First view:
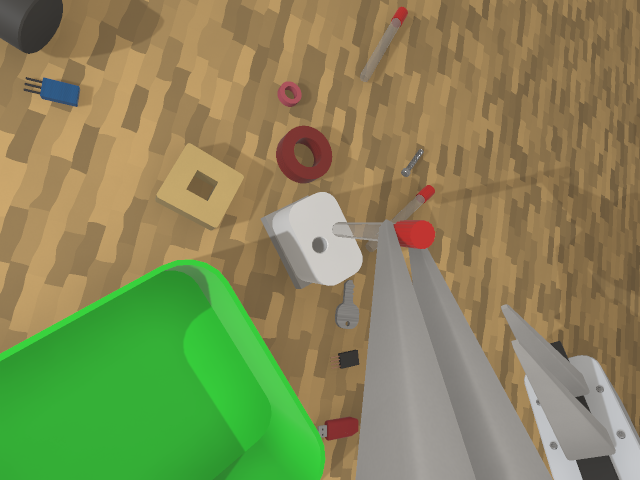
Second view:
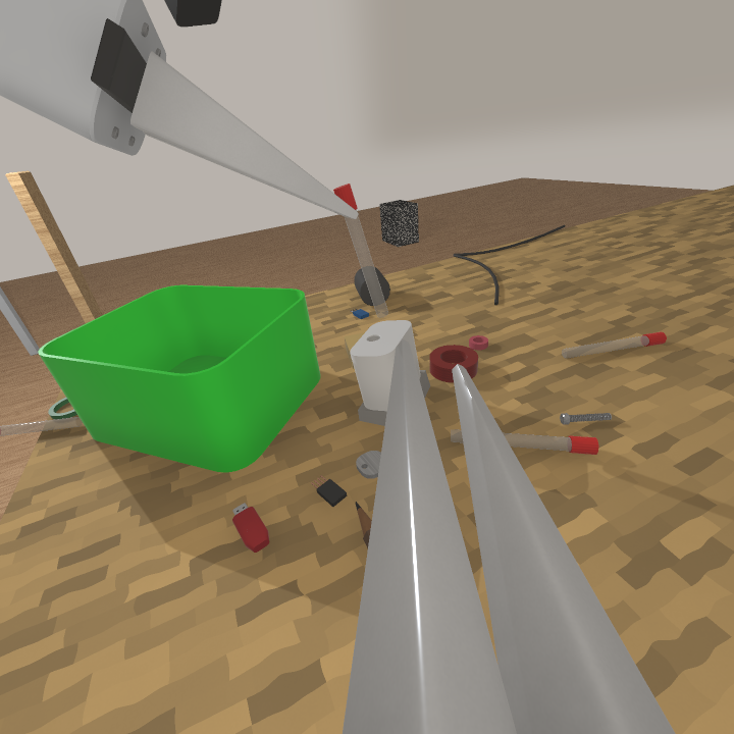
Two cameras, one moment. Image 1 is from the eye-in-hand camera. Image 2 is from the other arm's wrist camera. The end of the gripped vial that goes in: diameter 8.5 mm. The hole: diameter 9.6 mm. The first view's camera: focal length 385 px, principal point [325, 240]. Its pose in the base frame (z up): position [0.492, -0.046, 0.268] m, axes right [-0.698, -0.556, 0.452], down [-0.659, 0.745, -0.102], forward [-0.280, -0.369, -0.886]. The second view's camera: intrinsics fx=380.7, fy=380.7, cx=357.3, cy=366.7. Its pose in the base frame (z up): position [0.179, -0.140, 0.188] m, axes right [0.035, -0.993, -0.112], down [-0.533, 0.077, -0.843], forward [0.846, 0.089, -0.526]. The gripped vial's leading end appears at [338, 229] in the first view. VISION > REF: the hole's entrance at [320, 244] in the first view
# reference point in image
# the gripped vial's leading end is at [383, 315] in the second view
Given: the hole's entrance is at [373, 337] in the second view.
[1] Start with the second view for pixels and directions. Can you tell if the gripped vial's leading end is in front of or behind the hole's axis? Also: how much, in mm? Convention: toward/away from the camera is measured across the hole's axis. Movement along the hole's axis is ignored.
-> 0.2 mm behind
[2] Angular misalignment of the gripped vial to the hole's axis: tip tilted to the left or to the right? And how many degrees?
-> 5° right
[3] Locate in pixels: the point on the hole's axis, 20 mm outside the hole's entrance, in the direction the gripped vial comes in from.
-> [367, 312]
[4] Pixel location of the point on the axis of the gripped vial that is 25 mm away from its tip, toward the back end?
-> [372, 282]
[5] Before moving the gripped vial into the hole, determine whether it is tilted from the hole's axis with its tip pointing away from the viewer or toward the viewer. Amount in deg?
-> 2° away
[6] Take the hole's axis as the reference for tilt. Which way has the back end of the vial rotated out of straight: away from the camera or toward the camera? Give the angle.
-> Toward the camera, 2°
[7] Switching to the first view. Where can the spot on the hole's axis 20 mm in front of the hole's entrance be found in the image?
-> [332, 243]
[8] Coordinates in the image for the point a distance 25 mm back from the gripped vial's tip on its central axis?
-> [355, 230]
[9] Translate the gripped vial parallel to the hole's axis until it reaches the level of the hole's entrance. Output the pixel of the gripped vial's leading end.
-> [328, 231]
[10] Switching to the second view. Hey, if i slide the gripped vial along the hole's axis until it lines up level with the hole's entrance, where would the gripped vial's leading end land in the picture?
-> [387, 334]
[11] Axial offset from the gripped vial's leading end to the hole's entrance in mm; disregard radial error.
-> 15.5 mm
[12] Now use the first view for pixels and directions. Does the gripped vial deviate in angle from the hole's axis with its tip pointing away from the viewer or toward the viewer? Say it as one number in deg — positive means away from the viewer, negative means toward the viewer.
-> 2
